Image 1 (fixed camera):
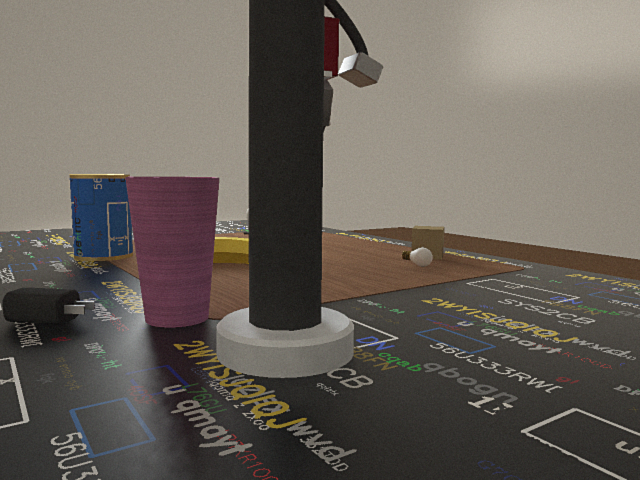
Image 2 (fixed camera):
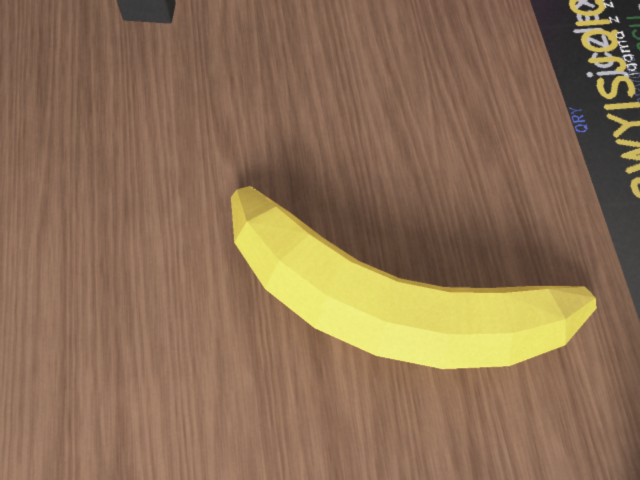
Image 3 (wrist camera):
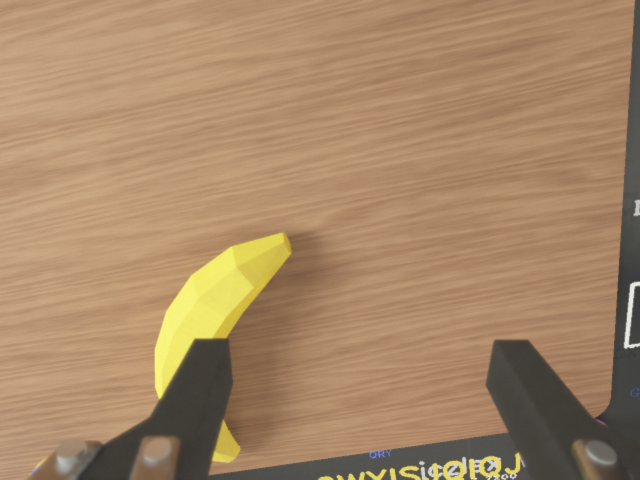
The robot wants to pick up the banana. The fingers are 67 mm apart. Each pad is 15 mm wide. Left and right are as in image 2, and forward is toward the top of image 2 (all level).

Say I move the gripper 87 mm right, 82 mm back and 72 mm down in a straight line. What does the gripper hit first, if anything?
Nothing
